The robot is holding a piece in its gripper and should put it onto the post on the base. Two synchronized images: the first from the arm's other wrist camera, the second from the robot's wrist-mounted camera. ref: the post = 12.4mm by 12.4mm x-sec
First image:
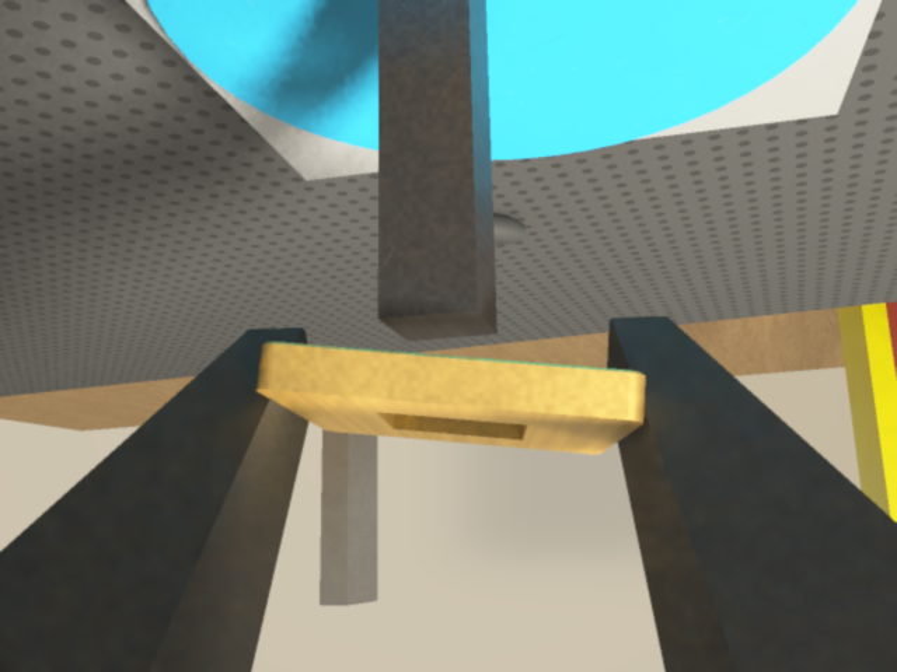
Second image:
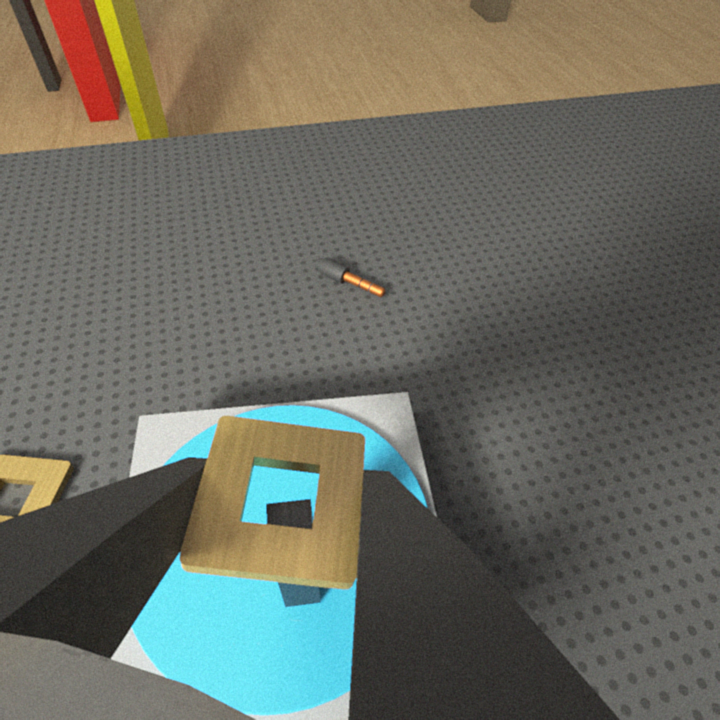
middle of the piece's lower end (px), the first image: (458, 386)
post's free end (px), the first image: (440, 326)
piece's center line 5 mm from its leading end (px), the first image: (454, 425)
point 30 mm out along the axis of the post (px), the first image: (444, 570)
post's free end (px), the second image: (289, 522)
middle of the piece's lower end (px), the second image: (281, 500)
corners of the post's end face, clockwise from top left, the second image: (266, 503), (310, 498), (314, 542), (266, 548)
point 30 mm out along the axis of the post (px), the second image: (279, 470)
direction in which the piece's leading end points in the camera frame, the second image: [-0.14, 0.63, 0.76]
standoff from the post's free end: 7.3 mm
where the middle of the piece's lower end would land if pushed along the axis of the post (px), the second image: (283, 511)
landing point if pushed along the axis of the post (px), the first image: (457, 331)
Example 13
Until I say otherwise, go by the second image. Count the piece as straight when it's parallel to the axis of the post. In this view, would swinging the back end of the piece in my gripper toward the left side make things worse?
No
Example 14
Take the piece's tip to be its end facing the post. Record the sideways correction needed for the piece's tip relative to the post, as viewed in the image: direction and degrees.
Right, 6.4°
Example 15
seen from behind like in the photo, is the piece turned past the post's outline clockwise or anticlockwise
clockwise
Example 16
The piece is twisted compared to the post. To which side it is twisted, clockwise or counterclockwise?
Clockwise
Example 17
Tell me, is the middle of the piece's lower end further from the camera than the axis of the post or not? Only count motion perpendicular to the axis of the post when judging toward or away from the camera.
yes
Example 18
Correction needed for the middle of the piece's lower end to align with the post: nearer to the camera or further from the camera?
nearer
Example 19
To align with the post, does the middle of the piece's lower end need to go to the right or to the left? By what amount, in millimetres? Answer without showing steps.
1.0 mm right
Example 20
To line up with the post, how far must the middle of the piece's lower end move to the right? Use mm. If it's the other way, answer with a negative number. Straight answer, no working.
1.0
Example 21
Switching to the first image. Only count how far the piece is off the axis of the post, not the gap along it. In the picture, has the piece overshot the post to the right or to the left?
It has overshot to the right.
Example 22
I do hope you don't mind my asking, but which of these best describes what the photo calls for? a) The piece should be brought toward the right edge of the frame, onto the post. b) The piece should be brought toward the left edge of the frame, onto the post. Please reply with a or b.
b
